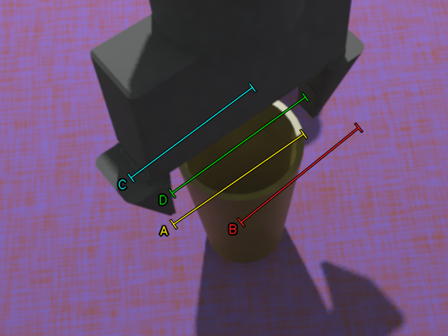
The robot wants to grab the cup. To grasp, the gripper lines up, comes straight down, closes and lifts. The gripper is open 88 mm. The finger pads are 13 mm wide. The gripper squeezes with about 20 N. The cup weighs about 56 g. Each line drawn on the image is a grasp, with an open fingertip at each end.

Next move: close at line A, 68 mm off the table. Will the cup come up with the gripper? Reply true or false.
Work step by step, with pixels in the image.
Open fingertips: (173, 224) and (303, 134)
Way in: clear.
The fingers overlap it by 28 mm from their tips.
Width at the pads: 63 mm
Once gripped, the pads press on it about 5° from head-on.
Weight: about 56 g
Center of mass: (242, 191), 3 mm horizontally from the middle of where it's gripped
The pads can hold that.
Answer: true
